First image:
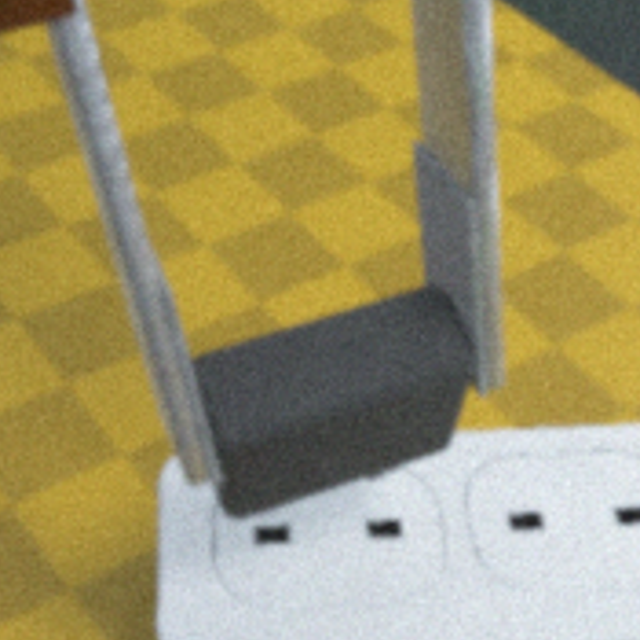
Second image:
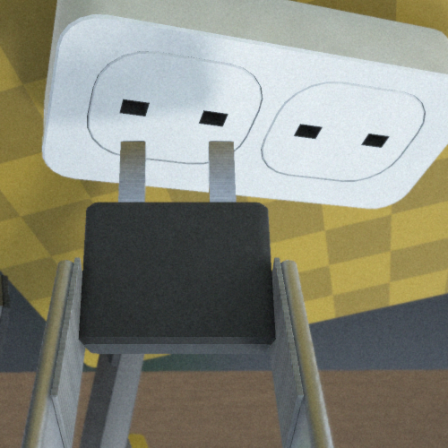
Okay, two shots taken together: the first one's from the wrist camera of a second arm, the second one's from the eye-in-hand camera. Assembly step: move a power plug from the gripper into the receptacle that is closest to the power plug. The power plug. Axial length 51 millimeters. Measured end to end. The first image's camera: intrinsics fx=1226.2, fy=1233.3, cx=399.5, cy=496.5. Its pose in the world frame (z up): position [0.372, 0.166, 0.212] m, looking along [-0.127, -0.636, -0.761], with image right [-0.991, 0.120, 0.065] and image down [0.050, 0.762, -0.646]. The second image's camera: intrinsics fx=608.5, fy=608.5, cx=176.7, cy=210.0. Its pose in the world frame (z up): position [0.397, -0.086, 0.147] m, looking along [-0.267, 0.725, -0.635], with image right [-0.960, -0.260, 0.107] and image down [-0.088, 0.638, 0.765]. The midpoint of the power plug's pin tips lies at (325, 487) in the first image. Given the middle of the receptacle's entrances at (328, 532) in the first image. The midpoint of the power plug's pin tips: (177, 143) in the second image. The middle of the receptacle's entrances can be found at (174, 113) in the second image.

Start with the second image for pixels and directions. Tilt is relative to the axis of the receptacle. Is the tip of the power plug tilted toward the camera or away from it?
toward
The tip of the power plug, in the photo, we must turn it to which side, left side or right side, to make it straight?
left
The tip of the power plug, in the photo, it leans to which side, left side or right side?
right
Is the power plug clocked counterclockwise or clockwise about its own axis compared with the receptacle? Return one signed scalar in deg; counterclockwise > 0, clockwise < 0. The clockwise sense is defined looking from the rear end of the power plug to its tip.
16
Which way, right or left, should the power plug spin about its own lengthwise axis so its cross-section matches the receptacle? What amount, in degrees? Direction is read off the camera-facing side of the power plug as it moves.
16° right
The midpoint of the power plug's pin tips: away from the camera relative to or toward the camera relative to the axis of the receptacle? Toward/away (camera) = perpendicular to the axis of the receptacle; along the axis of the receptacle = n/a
toward
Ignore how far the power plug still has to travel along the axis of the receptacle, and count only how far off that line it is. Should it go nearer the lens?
No
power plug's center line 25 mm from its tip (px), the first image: (329, 432)
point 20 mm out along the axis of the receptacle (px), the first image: (331, 463)
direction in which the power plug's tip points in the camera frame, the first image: [-0.08, 0.36, 0.93]
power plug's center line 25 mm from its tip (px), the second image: (177, 236)
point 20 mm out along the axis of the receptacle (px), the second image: (183, 167)
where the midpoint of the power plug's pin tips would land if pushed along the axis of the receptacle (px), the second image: (172, 110)
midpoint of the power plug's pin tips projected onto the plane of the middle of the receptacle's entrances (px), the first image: (323, 529)
